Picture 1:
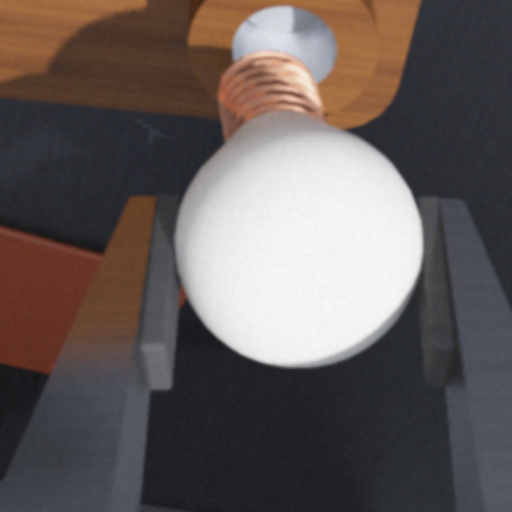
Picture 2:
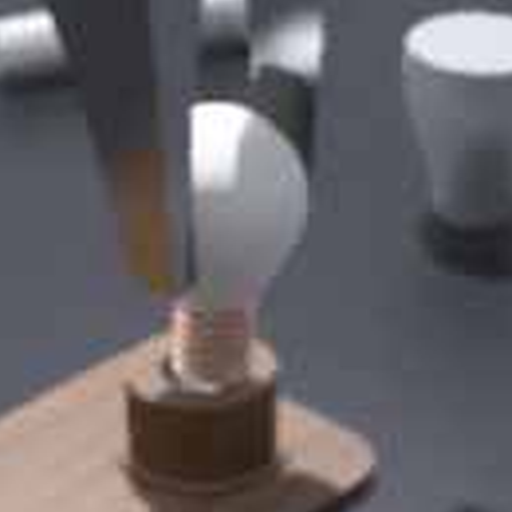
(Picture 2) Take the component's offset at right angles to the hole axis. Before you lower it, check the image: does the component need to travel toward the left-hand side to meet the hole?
Yes
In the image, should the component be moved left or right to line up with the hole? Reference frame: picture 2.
Left
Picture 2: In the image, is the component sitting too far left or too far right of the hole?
Right
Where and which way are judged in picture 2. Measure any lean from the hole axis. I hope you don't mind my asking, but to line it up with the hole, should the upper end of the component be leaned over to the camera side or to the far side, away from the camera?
Camera side
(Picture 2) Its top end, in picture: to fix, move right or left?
left
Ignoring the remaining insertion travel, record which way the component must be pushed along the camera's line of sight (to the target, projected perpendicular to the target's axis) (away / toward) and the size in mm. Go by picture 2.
Away, 4.2 mm
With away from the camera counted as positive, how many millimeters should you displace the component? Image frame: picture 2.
4.2 mm
